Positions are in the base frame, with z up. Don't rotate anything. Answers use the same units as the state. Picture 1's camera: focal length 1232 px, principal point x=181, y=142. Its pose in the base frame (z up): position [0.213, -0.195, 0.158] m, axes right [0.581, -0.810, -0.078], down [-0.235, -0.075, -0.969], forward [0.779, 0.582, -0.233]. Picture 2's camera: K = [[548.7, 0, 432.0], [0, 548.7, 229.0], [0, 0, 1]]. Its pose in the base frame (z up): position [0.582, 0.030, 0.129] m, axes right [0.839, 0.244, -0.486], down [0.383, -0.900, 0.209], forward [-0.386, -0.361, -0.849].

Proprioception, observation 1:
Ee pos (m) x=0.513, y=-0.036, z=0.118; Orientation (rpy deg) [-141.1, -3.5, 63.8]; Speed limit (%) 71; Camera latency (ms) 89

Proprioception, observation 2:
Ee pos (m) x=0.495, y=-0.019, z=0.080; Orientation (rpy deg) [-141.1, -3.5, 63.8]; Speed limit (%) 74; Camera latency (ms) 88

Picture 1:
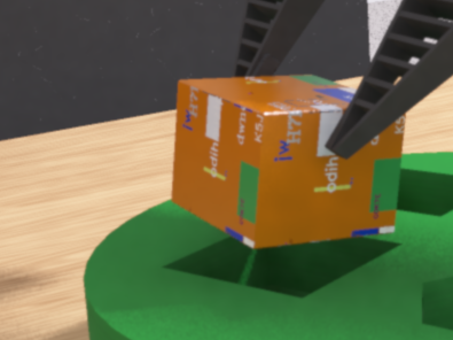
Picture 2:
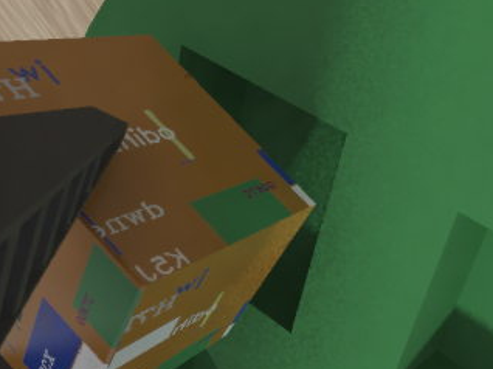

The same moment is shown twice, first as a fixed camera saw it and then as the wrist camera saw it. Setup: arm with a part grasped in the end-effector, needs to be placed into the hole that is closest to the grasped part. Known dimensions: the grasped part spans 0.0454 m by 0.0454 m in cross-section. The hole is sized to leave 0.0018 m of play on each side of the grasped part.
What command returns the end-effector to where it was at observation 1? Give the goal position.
x=0.513, y=-0.036, z=0.118
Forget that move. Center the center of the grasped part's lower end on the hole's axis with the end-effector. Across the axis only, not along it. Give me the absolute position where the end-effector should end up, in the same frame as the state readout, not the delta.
x=0.495, y=-0.019, z=0.080
